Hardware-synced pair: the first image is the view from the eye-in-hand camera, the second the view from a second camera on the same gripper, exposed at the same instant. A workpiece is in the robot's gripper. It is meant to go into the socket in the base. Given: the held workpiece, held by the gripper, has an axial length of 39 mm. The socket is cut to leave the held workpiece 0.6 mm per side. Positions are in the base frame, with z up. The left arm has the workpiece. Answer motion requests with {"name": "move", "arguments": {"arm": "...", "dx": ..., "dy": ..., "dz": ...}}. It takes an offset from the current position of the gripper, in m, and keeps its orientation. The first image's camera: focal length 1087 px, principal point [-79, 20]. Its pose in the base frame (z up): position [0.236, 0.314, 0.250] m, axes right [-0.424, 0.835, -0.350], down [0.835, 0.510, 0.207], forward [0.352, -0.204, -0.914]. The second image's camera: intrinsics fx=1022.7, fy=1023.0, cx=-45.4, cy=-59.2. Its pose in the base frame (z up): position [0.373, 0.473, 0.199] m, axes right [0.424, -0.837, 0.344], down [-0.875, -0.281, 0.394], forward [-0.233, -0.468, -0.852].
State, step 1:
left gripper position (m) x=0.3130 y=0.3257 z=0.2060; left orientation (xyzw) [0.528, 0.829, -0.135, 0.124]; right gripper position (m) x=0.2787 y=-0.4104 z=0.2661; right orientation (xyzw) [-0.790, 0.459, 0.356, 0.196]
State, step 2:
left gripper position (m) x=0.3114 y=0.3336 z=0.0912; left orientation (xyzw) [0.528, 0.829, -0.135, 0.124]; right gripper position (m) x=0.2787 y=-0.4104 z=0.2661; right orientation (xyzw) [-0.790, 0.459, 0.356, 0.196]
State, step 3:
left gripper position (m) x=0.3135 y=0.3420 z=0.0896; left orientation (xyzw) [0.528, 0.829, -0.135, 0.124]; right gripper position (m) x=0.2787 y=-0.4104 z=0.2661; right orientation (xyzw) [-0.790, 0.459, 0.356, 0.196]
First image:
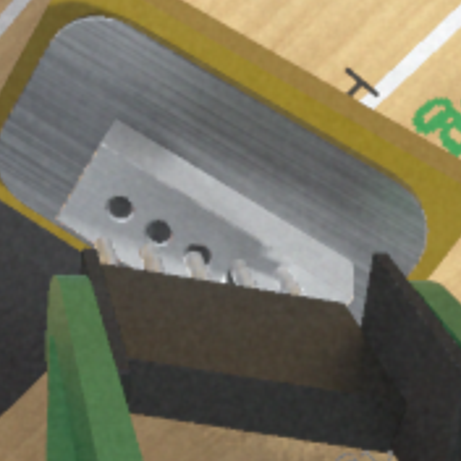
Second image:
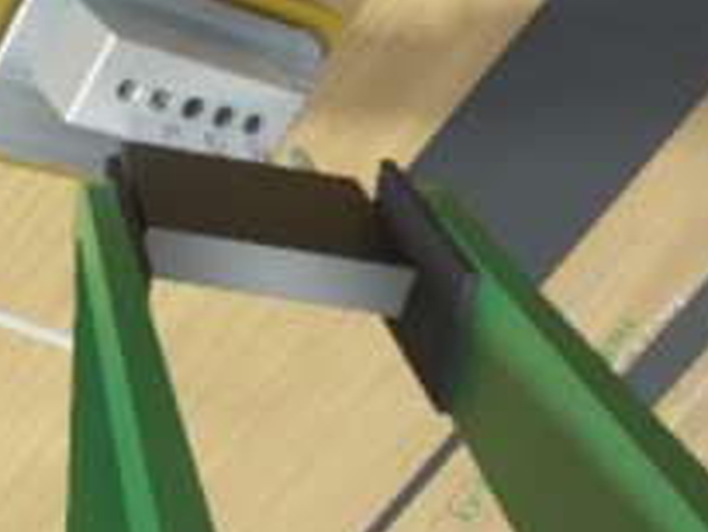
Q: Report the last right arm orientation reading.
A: [-0.790, 0.459, 0.356, 0.196]

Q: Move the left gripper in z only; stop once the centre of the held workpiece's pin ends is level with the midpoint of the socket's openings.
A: {"name": "move", "arguments": {"arm": "left", "dx": 0.0000, "dy": 0.0000, "dz": -0.0065}}
